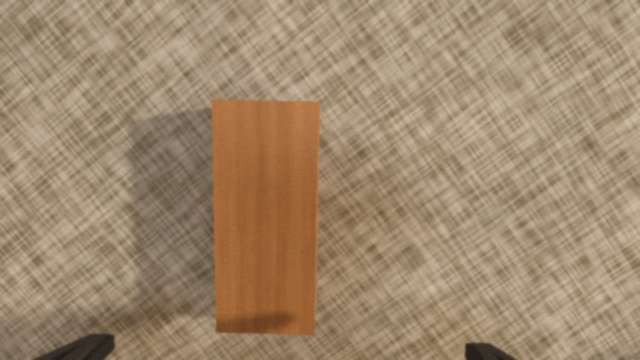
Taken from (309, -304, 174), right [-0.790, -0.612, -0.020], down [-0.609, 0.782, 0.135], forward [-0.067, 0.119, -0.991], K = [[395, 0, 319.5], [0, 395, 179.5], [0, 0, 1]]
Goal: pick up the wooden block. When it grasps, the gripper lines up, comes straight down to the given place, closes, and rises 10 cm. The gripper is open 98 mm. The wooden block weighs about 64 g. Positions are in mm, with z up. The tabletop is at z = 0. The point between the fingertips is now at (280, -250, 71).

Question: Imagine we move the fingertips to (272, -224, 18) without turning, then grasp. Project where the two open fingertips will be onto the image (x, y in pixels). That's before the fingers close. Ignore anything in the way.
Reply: (163, 328) and (394, 333)

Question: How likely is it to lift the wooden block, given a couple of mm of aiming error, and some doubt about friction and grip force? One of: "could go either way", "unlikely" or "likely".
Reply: unlikely

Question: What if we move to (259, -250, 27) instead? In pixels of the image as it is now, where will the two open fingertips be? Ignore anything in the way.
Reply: (219, 312) and (467, 318)
